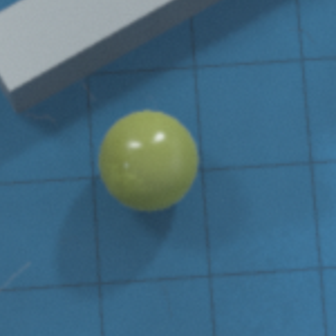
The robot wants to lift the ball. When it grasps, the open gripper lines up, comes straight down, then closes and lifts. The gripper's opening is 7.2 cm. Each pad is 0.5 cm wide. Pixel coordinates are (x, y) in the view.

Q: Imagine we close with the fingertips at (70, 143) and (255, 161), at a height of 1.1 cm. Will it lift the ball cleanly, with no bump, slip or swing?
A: Yes.
